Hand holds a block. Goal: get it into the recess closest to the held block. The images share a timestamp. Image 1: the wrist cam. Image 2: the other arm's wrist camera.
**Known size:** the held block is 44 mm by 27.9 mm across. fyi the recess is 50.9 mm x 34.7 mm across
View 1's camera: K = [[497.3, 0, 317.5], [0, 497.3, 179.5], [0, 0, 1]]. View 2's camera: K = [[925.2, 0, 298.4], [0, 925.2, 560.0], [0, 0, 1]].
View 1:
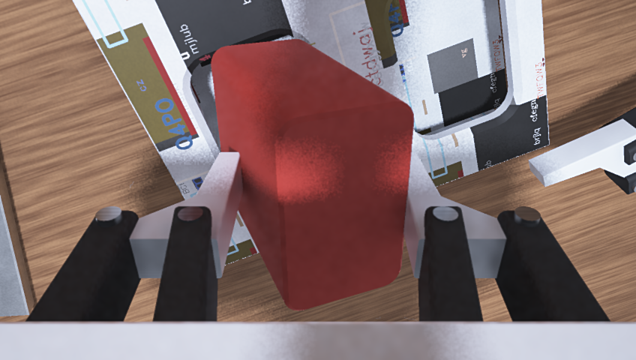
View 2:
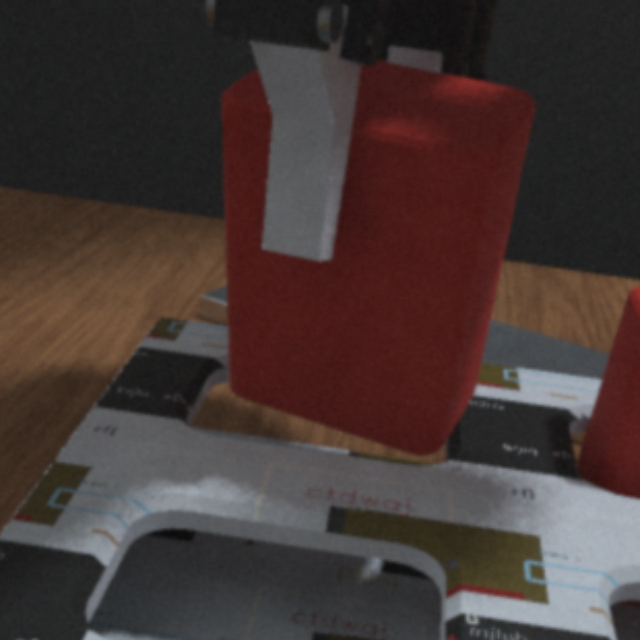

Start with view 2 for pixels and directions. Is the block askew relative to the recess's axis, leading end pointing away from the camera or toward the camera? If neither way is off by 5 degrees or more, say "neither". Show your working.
If it were straight, the block would be seen about 65° from end-on
It's seen about 54° from end-on
Its tail end leans 65 - 54 = 11° toward the camera, so its leading end points away from the camera
Final answer: Away

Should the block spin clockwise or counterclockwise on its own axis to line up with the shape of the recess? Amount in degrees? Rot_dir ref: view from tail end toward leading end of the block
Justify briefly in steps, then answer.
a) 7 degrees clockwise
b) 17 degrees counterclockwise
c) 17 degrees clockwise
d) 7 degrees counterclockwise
Across its leading end, its midline runs from (257, 359) to (454, 421)
Matched to the recess, that would run from (247, 376) to (460, 402)
So it's rolled about 17° clockwise
Final answer: b

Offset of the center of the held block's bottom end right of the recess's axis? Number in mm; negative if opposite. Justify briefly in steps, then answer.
Leading end at (352, 389), recess at (323, 404)
Gap along the axis ≈ 4.1 mm
Pushed straight in, it lands at (350, 408)
Its miss has a component of 27.0 px right
Scale that way ≈ 5.0 px/mm
Offset = 27.0 / 5.0 = 5.4 mm
Final answer: 5.4
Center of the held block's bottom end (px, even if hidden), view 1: (265, 118)
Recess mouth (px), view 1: (271, 128)
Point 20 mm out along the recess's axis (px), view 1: (279, 159)
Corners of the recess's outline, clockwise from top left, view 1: (179, 71), (299, 27), (347, 176), (248, 212)
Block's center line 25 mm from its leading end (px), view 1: (295, 153)
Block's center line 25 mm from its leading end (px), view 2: (363, 274)
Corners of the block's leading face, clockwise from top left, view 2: (286, 328), (476, 385), (430, 460), (226, 393)
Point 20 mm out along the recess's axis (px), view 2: (335, 308)
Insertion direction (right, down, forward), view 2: [-0.09, 0.81, 0.58]
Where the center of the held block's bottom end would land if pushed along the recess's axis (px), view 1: (264, 113)

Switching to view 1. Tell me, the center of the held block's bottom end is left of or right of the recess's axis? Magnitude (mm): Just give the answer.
Left, 0.9 mm
